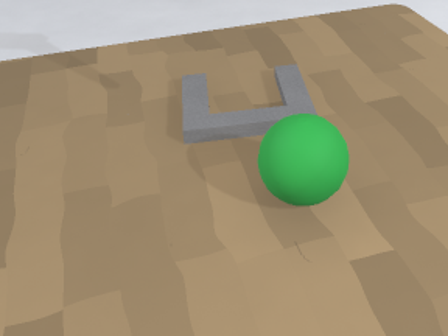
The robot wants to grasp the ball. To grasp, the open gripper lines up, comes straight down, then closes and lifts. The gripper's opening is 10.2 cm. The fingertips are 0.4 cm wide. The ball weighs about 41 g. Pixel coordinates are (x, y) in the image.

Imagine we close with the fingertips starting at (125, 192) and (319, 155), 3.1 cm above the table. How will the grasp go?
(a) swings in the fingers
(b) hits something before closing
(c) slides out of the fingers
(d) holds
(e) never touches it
b
